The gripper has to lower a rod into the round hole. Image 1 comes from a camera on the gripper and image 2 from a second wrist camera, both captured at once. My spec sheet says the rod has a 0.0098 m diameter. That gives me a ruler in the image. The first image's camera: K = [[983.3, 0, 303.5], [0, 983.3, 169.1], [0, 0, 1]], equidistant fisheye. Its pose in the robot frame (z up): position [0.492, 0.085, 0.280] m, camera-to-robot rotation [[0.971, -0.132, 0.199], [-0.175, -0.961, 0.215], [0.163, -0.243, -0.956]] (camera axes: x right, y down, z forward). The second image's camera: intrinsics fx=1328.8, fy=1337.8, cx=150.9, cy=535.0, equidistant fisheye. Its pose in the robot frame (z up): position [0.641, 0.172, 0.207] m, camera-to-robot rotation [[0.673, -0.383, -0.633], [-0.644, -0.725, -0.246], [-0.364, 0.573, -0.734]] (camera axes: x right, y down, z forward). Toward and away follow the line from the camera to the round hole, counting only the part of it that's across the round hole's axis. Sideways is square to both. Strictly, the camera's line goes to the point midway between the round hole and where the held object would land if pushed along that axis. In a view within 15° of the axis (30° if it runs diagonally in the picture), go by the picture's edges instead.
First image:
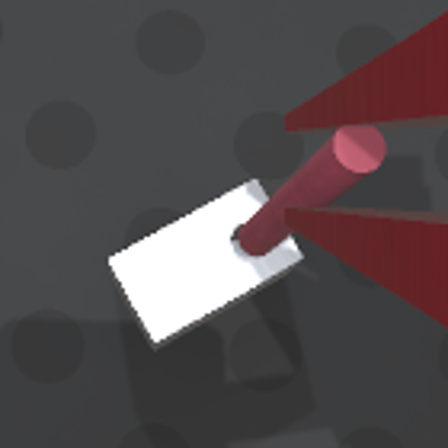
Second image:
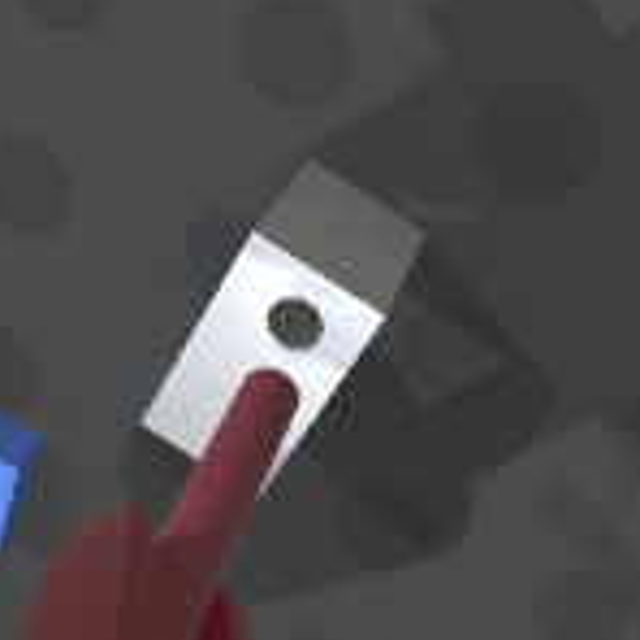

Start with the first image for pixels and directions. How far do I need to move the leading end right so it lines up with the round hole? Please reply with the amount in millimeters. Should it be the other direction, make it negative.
0.0
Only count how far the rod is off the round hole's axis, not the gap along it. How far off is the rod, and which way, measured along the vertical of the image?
3.1 mm toward the bottom
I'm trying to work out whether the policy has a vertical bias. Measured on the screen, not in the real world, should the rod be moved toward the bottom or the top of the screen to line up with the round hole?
Top
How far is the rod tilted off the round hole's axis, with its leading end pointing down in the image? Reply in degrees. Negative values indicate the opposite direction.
1
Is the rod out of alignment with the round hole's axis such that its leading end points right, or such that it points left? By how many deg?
6 degrees left
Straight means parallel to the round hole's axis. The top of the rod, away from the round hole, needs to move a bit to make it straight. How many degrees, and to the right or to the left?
6° to the left
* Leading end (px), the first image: [256, 238]
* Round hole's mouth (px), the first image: [248, 239]
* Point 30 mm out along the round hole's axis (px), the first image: [261, 218]
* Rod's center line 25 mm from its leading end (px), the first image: [280, 217]
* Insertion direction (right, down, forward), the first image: [-0.16, 0.24, 0.96]
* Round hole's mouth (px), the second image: [294, 323]
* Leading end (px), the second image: [269, 395]
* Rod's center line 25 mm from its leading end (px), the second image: [231, 471]
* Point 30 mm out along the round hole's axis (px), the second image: [240, 412]
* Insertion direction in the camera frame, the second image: [0.36, -0.57, 0.73]
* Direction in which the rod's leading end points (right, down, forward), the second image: [0.29, -0.52, 0.80]
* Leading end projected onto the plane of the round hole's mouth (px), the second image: [303, 339]
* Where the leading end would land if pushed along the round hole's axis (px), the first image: [248, 250]
